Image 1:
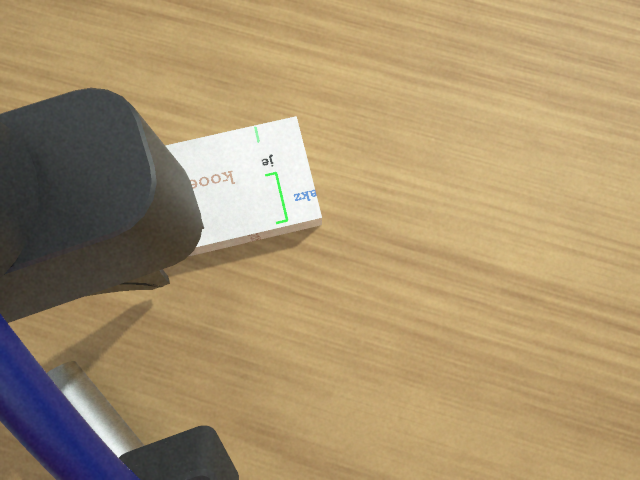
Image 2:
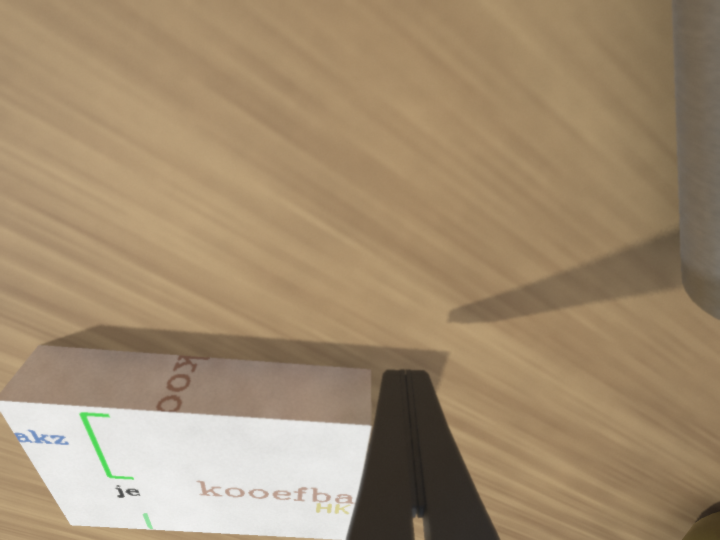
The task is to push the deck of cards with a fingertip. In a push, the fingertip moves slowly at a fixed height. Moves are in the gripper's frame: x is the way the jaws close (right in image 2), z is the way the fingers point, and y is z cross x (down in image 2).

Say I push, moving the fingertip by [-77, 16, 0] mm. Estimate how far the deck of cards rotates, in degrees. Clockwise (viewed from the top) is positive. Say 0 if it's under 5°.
-11

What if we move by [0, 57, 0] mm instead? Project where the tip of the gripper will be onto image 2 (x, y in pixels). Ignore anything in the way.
[396, 488]

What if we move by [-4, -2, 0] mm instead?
[389, 370]

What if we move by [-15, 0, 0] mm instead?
[346, 374]
